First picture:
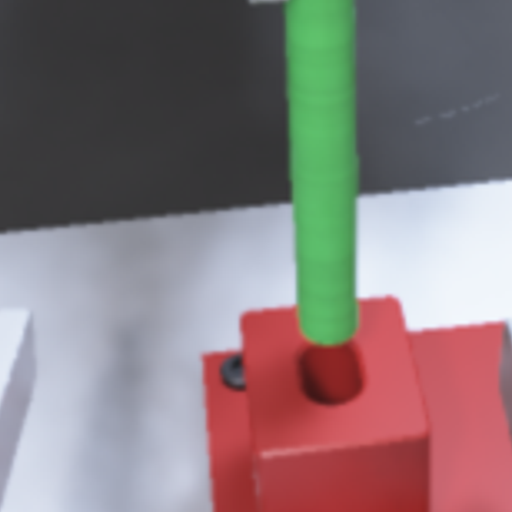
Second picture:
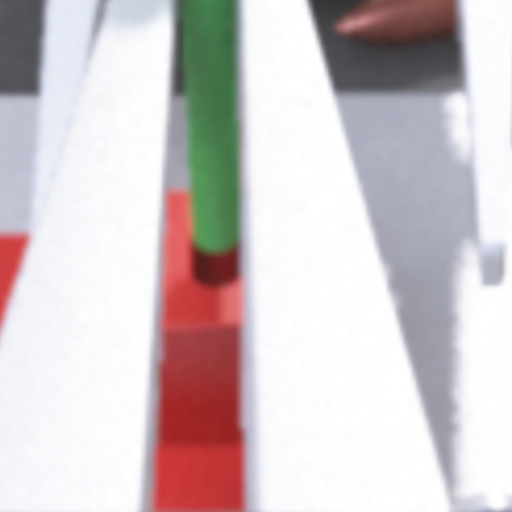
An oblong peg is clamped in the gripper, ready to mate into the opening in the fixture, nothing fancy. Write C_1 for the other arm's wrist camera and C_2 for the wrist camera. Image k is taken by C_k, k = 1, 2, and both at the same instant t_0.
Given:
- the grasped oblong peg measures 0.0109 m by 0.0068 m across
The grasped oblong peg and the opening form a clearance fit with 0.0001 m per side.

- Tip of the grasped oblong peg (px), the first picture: [327, 319]
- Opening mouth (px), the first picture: [330, 368]
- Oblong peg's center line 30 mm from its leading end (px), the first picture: [321, 92]
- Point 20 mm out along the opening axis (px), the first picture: [323, 238]
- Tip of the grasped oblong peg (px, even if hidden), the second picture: [216, 221]
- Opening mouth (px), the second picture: [216, 253]
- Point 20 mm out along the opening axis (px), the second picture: [217, 140]
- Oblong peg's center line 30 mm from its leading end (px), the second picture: [212, 54]
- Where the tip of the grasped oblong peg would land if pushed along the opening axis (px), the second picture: [216, 260]
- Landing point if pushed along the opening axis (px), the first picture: [329, 362]

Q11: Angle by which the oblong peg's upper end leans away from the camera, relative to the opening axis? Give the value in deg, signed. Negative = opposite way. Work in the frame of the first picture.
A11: 5

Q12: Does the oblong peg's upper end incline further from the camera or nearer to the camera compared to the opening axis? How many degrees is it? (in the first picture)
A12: Further, 5 degrees

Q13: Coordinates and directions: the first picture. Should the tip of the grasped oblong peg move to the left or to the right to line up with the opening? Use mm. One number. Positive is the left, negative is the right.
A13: -0.1

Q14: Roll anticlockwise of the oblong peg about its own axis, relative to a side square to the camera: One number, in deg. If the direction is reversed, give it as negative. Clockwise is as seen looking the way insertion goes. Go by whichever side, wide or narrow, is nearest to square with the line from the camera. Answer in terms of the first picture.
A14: 5

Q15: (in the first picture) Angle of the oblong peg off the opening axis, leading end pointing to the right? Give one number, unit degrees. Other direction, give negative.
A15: -1

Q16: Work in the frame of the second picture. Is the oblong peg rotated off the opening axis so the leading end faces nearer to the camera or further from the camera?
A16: Further
